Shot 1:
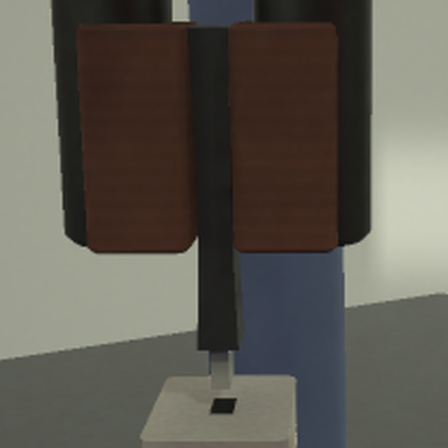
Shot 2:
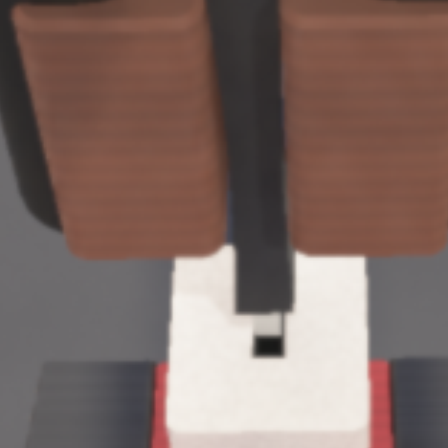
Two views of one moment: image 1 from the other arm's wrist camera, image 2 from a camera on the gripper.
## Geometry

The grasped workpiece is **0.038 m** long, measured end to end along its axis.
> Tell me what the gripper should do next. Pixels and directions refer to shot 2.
It's lined up and straight, so push it straight in.

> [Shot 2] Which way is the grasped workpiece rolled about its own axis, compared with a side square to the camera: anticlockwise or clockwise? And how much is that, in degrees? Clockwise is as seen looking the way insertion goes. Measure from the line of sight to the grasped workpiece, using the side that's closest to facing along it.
4° clockwise
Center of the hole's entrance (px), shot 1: (223, 406)
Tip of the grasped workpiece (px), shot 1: (222, 382)
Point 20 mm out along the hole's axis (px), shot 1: (218, 228)
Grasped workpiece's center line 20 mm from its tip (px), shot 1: (217, 203)
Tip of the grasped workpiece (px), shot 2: (267, 315)
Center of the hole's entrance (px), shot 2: (268, 334)
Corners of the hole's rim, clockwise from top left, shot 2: (254, 312), (284, 311), (283, 356), (253, 356)
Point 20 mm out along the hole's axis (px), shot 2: (258, 176)
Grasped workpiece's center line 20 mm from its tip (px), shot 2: (256, 151)
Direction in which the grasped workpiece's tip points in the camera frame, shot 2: [0.00, 0.59, 0.81]
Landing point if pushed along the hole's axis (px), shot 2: (268, 334)
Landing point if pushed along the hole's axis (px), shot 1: (223, 406)
